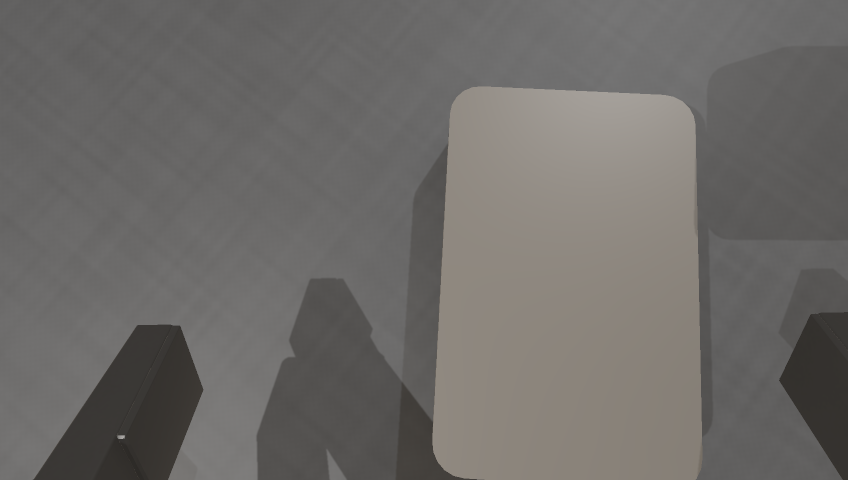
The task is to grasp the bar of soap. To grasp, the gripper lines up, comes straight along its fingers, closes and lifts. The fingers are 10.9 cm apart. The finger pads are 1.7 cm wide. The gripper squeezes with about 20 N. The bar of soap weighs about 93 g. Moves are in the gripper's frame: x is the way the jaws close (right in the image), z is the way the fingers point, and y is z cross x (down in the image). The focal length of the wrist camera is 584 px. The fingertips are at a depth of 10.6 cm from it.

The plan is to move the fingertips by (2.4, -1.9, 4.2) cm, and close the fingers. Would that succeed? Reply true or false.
true

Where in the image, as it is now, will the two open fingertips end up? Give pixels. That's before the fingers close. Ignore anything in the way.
(341, 154) and (835, 143)

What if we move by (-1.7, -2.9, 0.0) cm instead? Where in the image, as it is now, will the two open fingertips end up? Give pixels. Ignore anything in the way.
(32, 226) and (742, 211)

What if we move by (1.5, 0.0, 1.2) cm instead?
(288, 313) and (840, 302)
